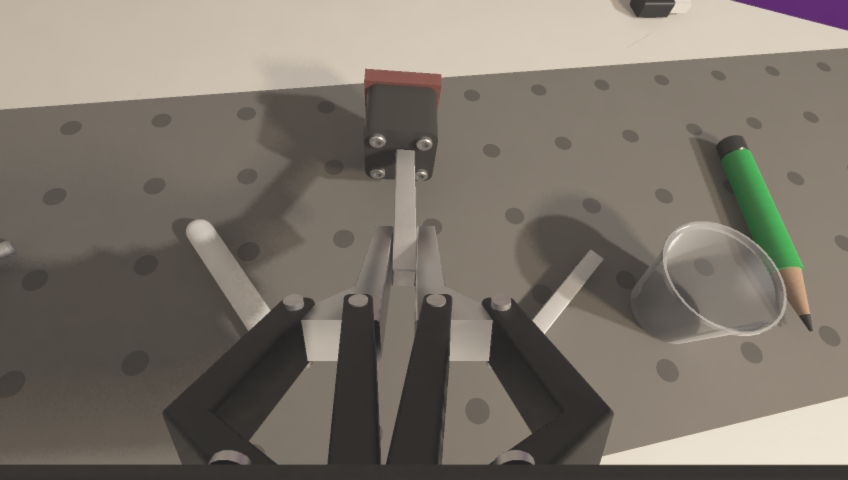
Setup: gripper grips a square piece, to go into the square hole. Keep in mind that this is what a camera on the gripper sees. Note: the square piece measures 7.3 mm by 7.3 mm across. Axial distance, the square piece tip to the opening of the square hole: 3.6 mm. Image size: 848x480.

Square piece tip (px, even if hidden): (404, 156)
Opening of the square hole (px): (404, 154)
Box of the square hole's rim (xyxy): [394, 148, 414, 161]
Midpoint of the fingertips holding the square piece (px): (405, 242)
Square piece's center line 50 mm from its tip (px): (404, 238)
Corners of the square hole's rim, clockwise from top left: (395, 148), (414, 149), (413, 161), (394, 160)
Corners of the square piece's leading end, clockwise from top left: (397, 149), (413, 150), (412, 164), (396, 163)
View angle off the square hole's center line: 50°
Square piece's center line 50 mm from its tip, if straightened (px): (401, 267)
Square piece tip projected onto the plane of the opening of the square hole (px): (405, 150)
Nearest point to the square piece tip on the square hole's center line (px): (404, 161)

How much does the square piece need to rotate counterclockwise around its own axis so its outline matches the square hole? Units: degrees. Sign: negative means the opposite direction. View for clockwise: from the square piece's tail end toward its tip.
0

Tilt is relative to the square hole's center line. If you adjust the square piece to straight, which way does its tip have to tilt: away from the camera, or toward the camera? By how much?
Toward the camera, 19 degrees

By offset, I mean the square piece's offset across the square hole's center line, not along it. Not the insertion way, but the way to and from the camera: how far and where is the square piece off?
3 mm too close to the camera
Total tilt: 19°
